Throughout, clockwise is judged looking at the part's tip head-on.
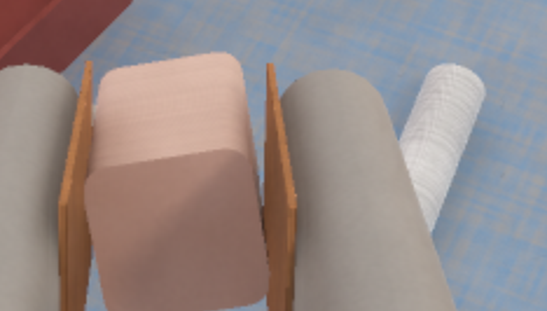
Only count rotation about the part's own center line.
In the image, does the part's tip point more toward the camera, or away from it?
away
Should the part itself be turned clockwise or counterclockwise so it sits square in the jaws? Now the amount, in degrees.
counterclockwise, 10.4 deg
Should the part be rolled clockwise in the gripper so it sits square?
no
